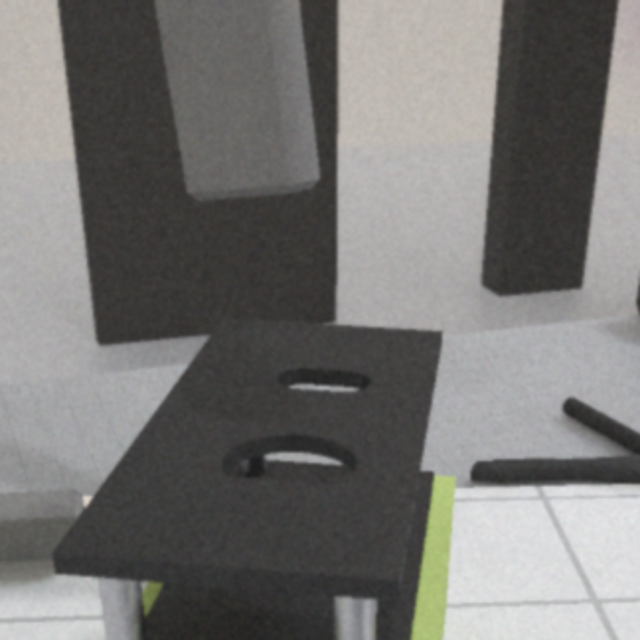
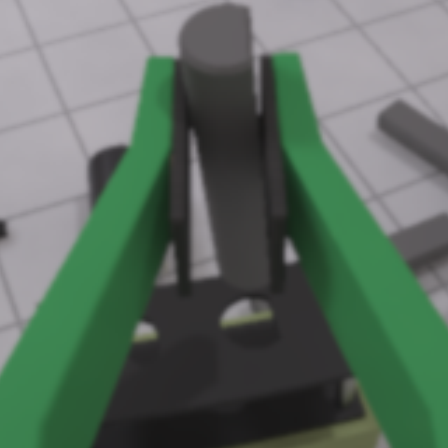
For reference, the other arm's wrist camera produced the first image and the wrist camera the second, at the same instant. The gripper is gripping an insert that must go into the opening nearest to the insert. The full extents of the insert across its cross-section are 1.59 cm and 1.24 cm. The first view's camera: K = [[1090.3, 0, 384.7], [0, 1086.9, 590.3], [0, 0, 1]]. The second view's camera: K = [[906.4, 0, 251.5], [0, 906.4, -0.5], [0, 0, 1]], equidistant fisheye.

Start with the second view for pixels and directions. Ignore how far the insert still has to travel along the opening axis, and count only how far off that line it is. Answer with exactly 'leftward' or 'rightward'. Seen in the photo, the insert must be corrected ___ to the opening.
rightward
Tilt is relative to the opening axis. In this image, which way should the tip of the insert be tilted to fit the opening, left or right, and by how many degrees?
Left, 3.7 degrees
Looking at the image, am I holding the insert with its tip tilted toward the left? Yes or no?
No
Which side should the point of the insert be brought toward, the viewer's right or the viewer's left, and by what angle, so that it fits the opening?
The viewer's left, 3.7°
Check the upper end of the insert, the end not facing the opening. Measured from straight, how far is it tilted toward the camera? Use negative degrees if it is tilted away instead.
9.6°
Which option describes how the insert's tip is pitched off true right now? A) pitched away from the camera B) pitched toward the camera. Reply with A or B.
A
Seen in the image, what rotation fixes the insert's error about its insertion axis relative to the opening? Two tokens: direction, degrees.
anticlockwise 11.2
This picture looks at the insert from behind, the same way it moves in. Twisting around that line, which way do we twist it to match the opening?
Counterclockwise.
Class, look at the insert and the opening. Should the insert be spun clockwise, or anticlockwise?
anticlockwise
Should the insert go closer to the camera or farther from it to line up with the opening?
Farther
